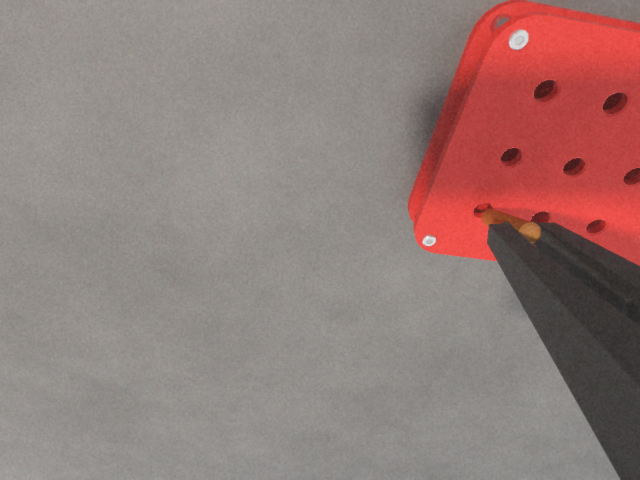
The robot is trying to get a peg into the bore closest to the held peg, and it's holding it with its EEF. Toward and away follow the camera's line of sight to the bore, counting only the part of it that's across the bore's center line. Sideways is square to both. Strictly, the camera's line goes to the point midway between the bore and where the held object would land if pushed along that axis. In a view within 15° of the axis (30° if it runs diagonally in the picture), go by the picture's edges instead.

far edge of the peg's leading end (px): (492, 222)
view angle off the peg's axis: 20.4°
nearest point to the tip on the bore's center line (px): (486, 218)
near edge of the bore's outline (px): (480, 205)
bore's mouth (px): (483, 211)
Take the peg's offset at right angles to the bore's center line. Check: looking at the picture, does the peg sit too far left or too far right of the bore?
Too far right
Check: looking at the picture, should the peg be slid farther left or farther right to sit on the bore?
Farther left
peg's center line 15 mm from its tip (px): (509, 225)
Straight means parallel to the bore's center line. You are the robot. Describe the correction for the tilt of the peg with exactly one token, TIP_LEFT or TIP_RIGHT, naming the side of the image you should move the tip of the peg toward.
TIP_RIGHT
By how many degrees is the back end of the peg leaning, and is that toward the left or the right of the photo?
13.2°, toward the right.
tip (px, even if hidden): (489, 217)
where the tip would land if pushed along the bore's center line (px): (486, 210)
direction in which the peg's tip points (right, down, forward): [0.05, -0.19, 0.98]
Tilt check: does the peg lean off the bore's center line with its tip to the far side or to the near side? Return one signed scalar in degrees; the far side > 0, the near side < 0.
27.3
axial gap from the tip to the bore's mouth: 3.2 mm
